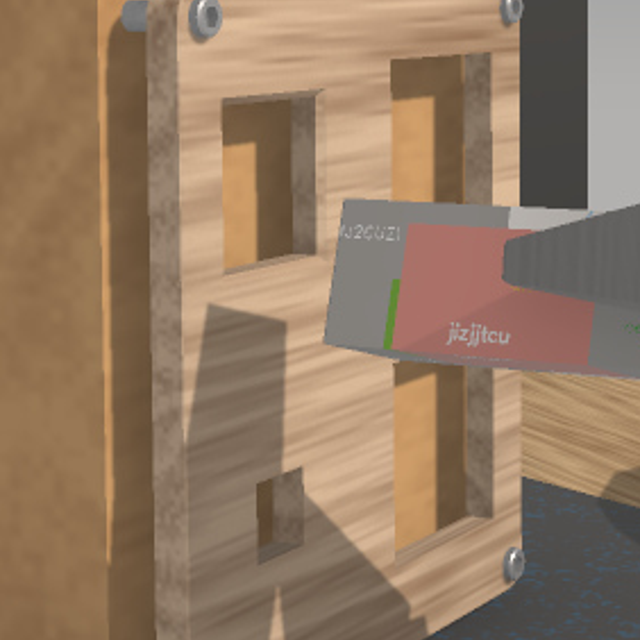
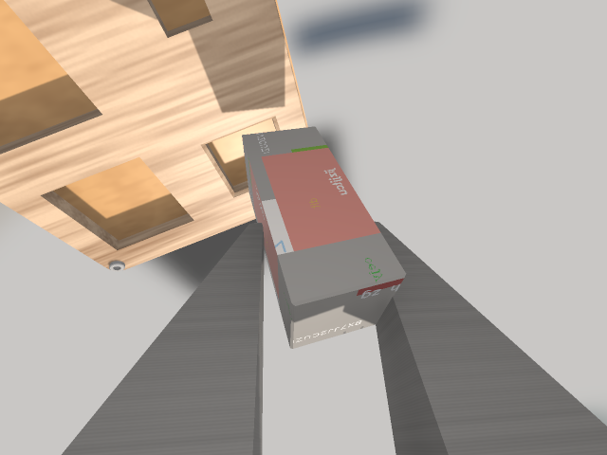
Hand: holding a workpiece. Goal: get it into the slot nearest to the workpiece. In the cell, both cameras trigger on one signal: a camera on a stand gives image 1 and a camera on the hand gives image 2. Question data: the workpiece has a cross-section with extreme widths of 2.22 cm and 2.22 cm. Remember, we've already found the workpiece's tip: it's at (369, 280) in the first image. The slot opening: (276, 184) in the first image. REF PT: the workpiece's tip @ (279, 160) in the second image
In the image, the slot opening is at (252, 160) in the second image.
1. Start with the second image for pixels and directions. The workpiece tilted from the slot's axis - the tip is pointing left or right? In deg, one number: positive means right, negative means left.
0
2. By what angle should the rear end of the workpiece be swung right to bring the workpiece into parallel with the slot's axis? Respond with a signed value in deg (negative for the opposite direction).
0
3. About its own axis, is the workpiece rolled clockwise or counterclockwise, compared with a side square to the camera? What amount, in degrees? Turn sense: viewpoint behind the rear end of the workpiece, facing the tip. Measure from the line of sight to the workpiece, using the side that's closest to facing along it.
clockwise, 17 degrees
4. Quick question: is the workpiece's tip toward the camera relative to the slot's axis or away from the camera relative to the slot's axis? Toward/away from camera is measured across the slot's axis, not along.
toward
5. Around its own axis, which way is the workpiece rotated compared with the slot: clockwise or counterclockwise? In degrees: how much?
clockwise, 16 degrees
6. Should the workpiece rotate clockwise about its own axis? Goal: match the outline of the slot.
no
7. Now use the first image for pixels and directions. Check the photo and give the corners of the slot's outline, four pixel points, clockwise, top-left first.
(226, 106), (321, 96), (323, 255), (228, 277)
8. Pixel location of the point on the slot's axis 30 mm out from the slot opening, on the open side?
(437, 191)
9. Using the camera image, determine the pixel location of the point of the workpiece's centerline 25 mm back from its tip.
(512, 290)
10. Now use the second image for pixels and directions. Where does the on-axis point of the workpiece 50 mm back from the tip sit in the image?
(334, 295)
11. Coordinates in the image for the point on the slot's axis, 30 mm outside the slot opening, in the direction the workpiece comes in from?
(268, 211)
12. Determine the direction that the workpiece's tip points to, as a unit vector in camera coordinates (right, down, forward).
[-0.29, -0.73, 0.62]
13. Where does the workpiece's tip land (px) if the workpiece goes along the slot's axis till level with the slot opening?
(264, 124)
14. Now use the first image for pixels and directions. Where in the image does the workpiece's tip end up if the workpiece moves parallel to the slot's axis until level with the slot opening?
(241, 272)
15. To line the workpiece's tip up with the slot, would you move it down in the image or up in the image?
up
